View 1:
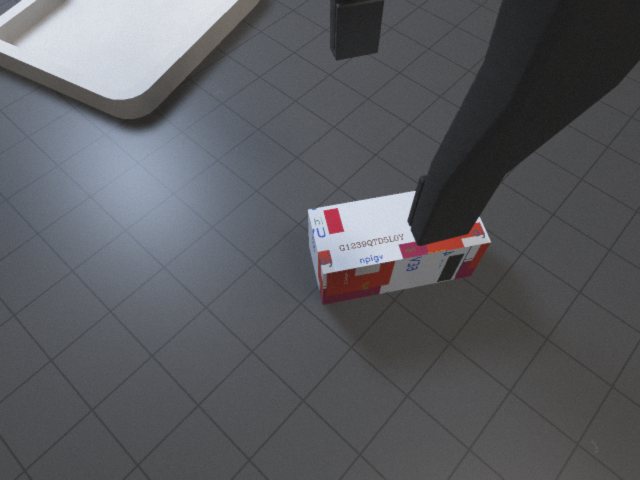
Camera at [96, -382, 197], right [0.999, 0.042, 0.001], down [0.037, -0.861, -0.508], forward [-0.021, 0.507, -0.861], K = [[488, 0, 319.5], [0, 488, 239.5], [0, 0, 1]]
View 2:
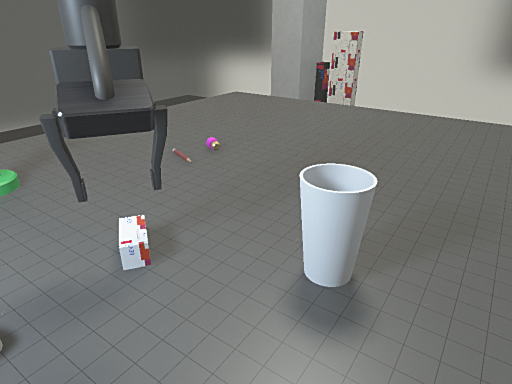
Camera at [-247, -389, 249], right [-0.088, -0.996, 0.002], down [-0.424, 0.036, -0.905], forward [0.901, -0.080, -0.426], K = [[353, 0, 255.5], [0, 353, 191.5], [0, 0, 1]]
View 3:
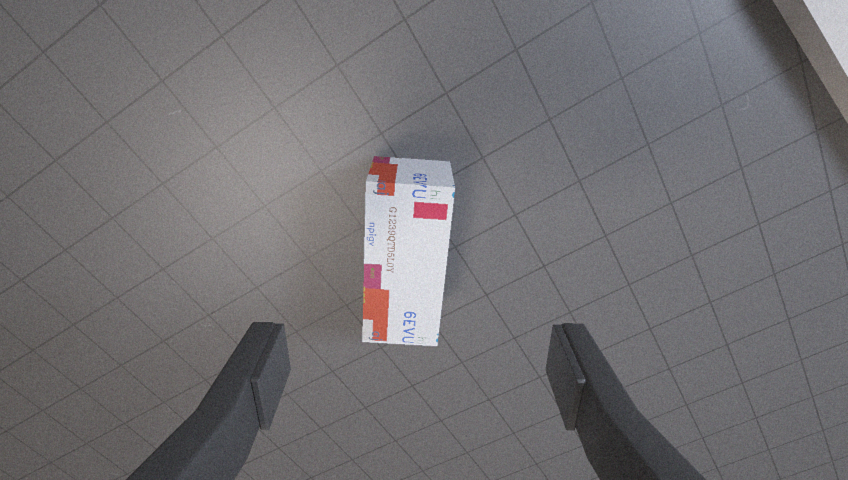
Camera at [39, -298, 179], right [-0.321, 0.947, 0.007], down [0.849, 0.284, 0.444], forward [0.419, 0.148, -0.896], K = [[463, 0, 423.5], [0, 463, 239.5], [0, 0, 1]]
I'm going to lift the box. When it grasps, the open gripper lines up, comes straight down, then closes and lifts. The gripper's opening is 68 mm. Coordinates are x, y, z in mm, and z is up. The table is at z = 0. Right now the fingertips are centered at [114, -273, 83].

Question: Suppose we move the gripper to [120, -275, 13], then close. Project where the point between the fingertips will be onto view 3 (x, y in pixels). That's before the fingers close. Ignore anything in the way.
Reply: [410, 243]

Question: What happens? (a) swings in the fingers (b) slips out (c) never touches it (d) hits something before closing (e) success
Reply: e

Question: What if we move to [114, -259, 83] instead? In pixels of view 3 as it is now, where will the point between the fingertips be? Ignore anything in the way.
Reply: [469, 360]

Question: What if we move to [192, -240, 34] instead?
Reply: [434, 425]
